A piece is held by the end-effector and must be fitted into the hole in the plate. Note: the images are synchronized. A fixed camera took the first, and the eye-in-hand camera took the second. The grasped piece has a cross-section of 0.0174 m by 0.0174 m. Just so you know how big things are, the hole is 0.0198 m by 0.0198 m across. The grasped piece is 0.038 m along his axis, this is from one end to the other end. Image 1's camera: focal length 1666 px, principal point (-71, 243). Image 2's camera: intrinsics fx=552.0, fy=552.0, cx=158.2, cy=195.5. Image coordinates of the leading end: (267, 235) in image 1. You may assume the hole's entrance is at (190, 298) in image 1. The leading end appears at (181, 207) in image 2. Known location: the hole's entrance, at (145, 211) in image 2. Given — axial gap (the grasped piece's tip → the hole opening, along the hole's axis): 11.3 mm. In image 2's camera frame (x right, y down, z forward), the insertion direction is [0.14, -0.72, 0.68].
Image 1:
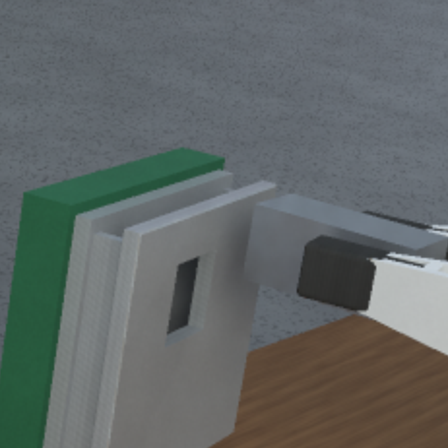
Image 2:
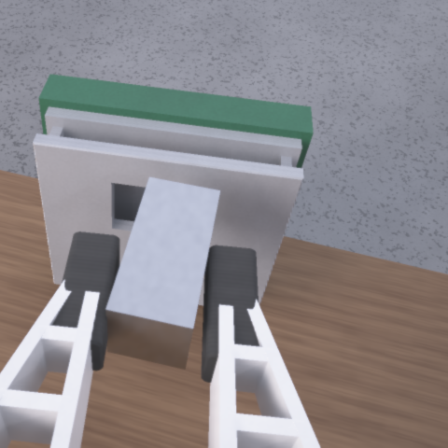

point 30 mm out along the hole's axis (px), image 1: (314, 334)
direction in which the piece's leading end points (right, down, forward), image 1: [-0.77, -0.26, 0.58]
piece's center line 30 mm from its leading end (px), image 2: (155, 308)
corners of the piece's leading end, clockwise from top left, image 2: (149, 176), (220, 190), (211, 236), (146, 223)
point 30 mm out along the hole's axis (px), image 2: (127, 299)
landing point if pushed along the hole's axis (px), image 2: (186, 176)
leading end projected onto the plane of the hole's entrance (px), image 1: (221, 223)
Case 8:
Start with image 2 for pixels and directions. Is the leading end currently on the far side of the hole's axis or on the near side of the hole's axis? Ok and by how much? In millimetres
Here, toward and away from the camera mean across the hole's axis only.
near side, 16.6 mm
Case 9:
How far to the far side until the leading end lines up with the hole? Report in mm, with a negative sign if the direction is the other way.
16.6
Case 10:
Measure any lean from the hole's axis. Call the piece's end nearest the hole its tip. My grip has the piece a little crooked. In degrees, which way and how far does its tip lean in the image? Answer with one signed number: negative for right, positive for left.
-4°
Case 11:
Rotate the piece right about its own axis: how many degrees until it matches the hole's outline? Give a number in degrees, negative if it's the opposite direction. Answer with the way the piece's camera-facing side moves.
0
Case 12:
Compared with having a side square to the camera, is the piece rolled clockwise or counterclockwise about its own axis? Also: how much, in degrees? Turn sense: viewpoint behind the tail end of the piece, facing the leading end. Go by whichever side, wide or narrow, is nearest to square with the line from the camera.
counterclockwise, 5 deg
